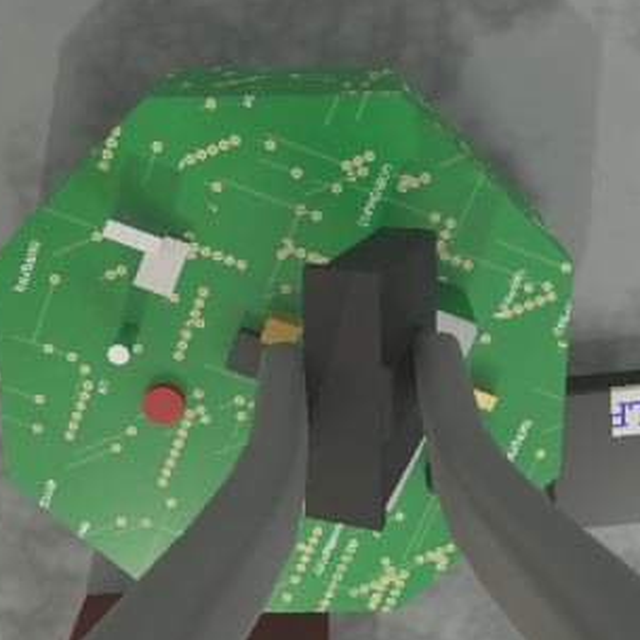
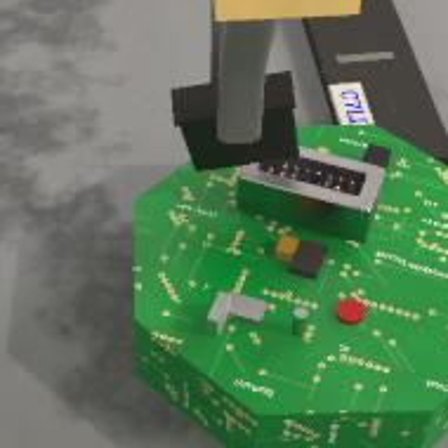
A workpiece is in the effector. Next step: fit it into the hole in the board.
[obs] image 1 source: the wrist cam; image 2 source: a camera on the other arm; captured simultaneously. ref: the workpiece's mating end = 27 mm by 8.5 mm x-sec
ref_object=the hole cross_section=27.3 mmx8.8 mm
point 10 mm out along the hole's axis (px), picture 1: (390, 447)
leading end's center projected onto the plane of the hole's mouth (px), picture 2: (245, 165)
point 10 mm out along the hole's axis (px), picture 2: (315, 143)
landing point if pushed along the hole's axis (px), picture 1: (404, 303)
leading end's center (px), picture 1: (408, 320)

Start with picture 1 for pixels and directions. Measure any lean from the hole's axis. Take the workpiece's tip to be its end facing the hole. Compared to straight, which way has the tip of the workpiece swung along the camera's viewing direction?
Away from the camera

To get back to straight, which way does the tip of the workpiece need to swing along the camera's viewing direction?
Toward the camera
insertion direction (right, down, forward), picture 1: [-0.01, -0.23, 0.97]

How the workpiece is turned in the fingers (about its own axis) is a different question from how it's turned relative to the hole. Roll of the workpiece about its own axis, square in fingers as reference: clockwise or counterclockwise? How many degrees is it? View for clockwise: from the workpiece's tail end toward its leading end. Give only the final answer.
clockwise, 3°
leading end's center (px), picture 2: (245, 150)
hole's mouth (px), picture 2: (312, 171)
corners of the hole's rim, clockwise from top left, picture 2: (267, 147), (367, 173), (358, 196), (256, 169)
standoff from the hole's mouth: 5.4 mm

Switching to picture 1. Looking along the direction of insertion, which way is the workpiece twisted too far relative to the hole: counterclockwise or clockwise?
counterclockwise

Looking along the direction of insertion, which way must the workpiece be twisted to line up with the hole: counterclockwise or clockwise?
clockwise
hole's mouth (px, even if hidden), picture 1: (385, 406)

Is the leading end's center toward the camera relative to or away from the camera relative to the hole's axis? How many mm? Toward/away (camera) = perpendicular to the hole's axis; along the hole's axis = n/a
toward, 16.7 mm

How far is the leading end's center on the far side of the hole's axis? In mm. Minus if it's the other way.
-16.7
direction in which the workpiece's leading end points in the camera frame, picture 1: [0.34, -0.06, 0.94]
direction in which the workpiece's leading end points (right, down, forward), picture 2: [0.16, 0.35, 0.92]

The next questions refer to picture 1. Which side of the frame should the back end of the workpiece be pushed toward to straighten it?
Right

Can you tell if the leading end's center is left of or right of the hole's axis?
right

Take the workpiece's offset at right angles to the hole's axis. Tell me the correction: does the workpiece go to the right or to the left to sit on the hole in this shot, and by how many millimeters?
To the left, 5.0 millimeters
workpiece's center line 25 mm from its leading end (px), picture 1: (352, 386)
